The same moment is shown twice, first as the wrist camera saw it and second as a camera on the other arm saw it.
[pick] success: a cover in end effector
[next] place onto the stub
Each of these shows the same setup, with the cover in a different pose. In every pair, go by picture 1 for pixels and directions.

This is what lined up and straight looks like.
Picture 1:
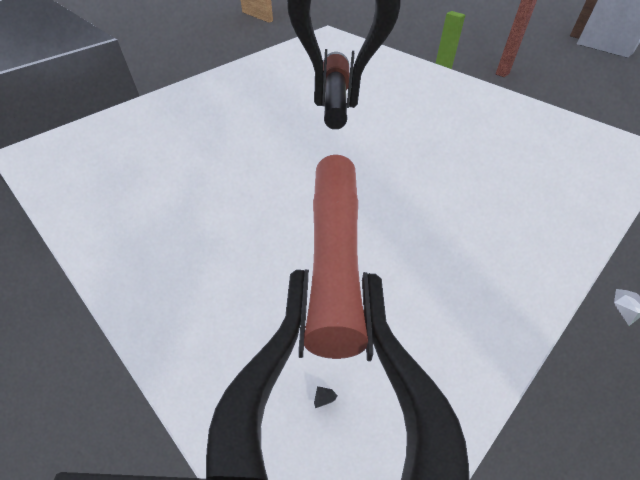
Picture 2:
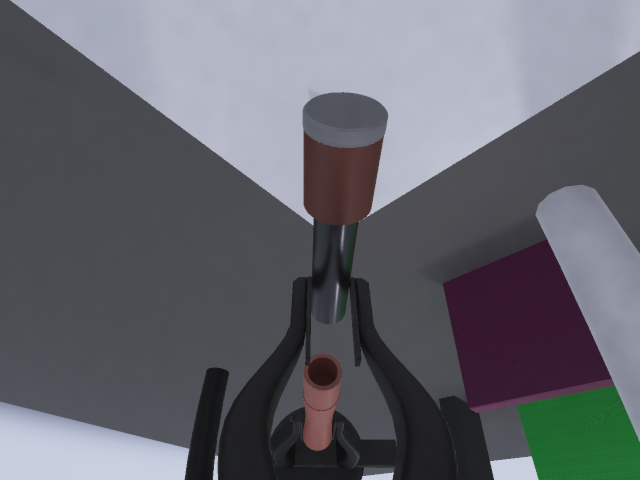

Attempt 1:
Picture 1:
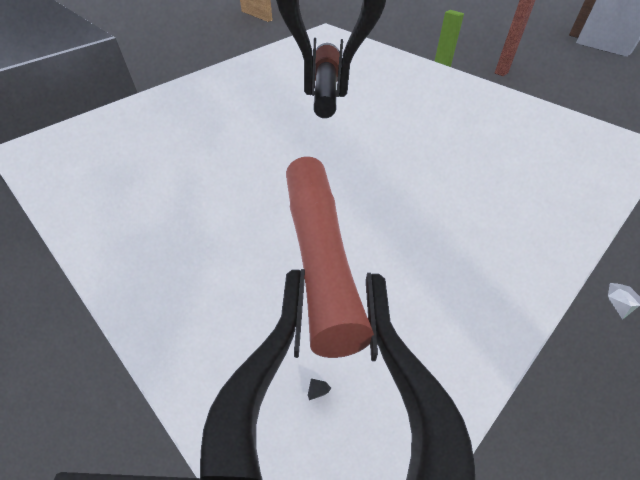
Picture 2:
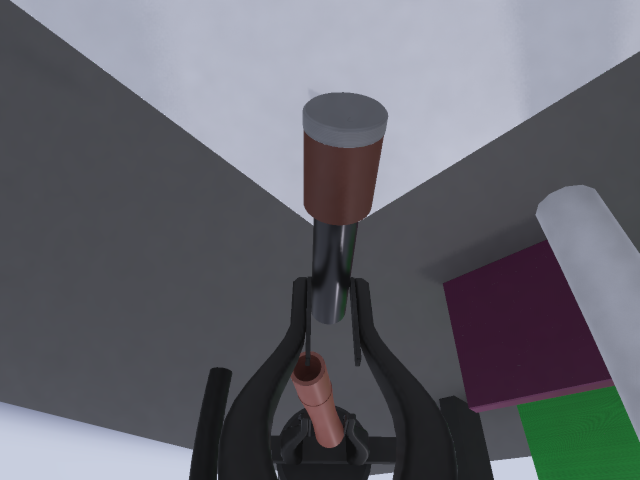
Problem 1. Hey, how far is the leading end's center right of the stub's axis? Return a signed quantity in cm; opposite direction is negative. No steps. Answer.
-0.7
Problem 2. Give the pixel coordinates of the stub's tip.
(324, 107)

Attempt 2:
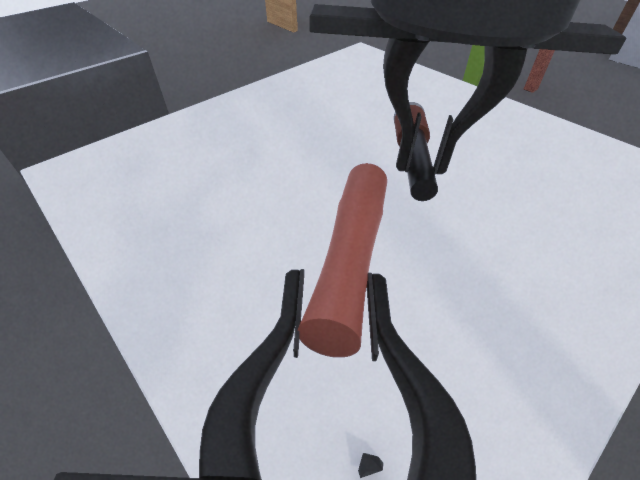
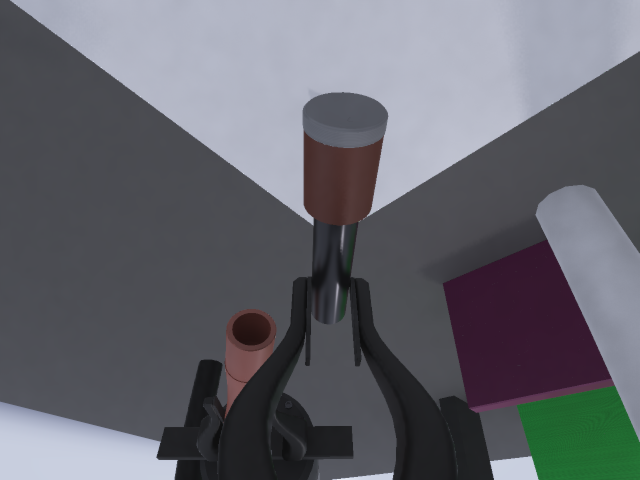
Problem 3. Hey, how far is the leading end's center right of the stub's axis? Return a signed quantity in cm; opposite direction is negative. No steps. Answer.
-2.5
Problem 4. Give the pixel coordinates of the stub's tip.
(424, 190)

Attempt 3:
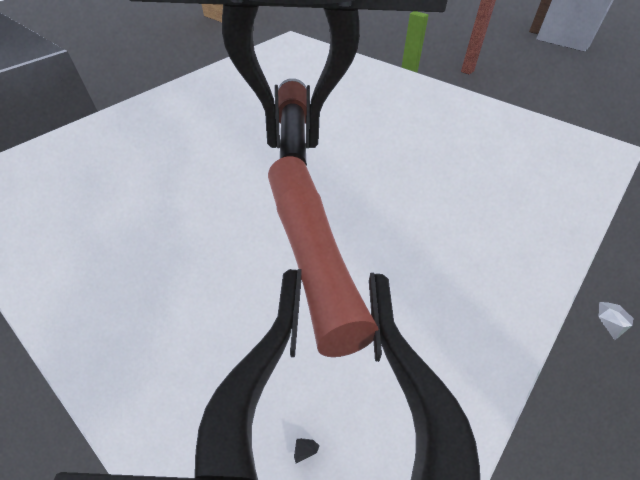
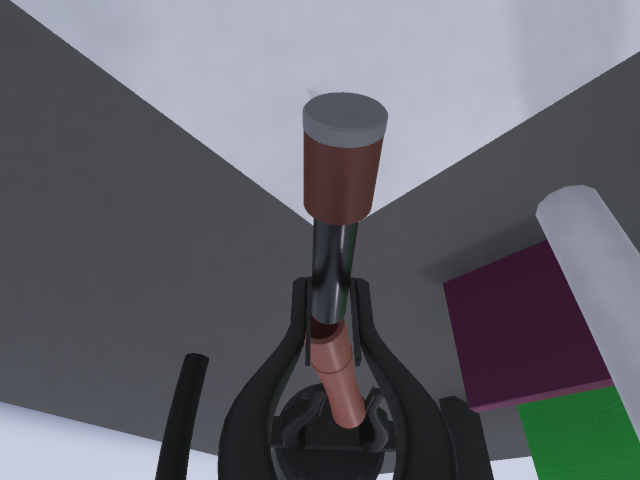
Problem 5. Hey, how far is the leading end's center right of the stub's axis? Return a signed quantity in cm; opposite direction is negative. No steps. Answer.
-0.2
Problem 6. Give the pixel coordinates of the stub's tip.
(293, 164)

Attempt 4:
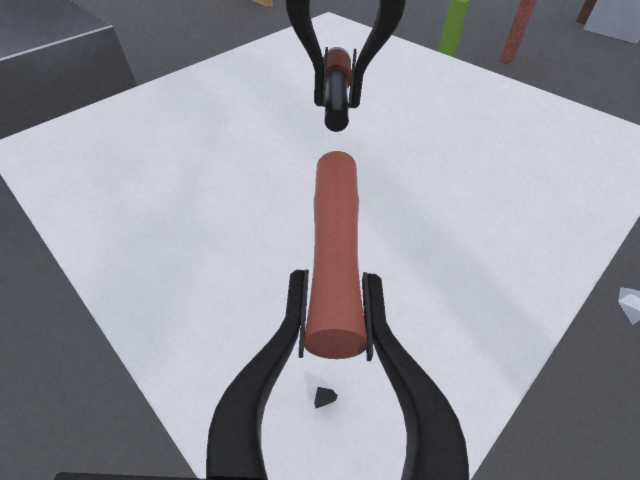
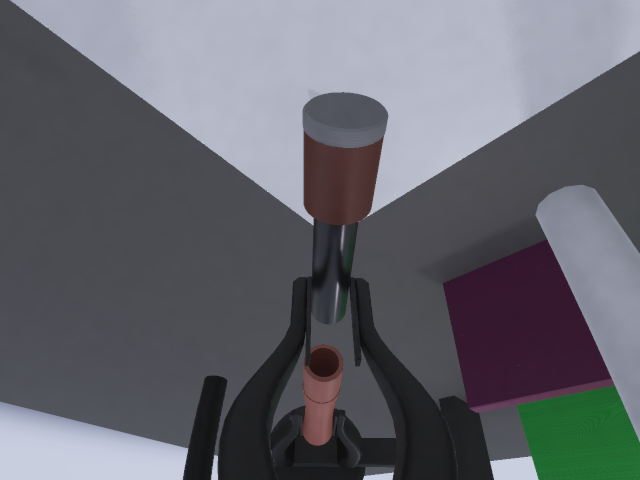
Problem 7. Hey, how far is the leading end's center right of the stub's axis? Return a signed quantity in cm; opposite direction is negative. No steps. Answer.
0.0
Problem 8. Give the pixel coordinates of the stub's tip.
(336, 120)
